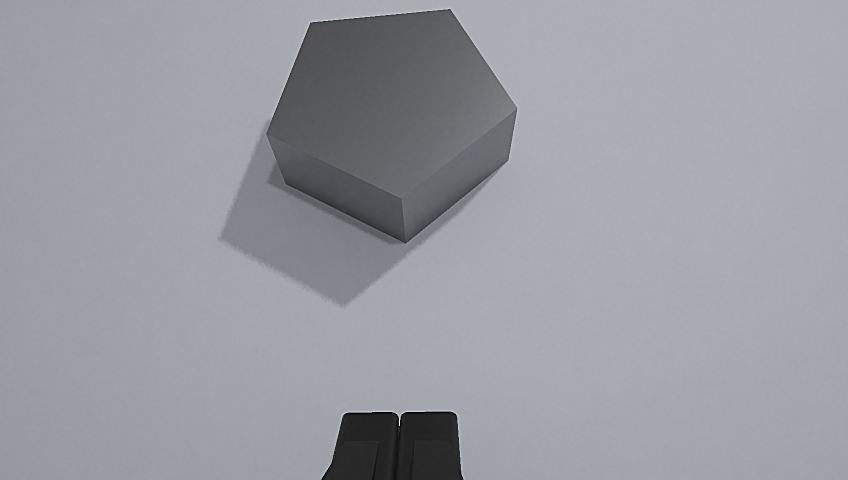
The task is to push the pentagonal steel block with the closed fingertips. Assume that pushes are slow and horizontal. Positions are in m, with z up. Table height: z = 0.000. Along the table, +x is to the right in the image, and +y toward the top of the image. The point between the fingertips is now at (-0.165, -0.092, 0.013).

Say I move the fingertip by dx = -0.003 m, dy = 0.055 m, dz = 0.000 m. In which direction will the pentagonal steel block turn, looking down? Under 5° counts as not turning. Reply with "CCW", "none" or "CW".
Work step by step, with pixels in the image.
The push goes from (400, 432) to (390, 145).
In the image, it goes mostly up.
The center of mass is at (391, 117). Projected to the push's height, it's at (390, 104).
The push's line passes through the center of mass.
Pushing up, through the center of mass, slides it with almost no turn.
Answer: none

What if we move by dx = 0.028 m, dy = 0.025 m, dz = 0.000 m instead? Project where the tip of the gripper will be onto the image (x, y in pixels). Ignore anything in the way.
(560, 282)

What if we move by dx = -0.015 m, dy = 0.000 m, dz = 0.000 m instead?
(303, 432)

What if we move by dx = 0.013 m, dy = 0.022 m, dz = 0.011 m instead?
(484, 274)

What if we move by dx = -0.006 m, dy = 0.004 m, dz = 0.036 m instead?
(332, 330)
